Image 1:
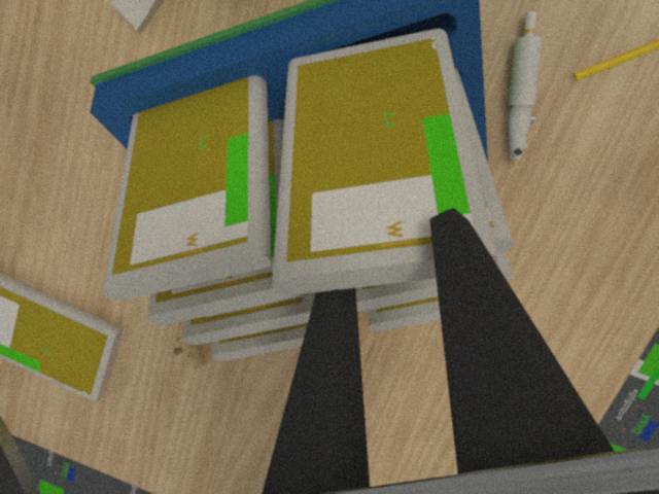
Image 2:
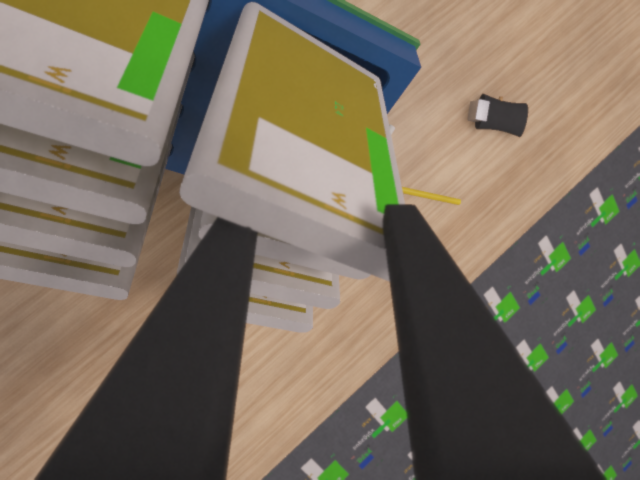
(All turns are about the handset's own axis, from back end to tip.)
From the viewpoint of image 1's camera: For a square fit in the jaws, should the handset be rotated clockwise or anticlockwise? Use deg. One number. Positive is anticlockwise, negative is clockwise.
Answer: 31

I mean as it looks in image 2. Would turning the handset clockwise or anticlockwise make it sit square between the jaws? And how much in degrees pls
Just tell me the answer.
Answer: Anticlockwise, 31 degrees

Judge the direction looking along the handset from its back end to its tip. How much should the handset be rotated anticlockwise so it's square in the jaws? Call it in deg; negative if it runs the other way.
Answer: 31

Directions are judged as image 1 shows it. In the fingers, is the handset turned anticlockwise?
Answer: No
